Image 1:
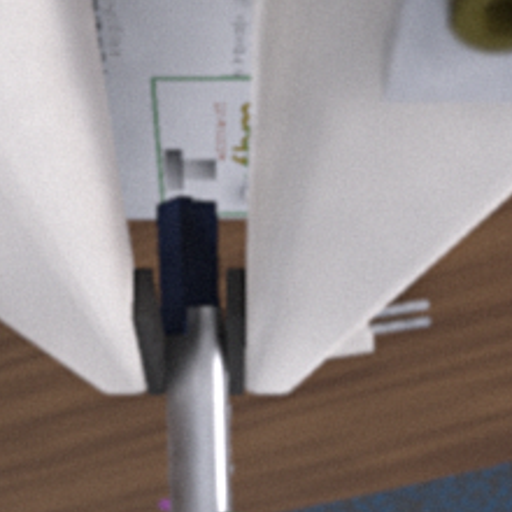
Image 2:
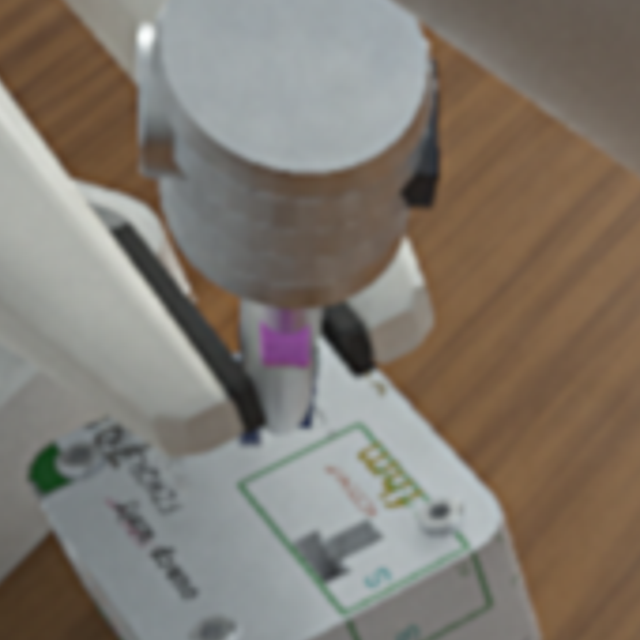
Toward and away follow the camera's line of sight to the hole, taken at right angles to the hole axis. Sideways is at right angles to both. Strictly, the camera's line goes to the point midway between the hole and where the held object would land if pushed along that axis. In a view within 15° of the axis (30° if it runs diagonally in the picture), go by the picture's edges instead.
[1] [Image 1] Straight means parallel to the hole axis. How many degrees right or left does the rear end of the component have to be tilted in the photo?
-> 2° left.
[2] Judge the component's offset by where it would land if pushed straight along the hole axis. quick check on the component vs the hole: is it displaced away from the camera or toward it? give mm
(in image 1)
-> toward the camera, 7.0 mm
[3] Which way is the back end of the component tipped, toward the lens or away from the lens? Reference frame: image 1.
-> Away from the lens
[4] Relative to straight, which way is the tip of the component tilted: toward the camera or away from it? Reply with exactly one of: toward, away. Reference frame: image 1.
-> toward
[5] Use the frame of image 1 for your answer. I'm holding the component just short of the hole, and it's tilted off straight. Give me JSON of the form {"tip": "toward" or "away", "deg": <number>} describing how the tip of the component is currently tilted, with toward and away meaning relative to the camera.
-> {"tip": "toward", "deg": 34}
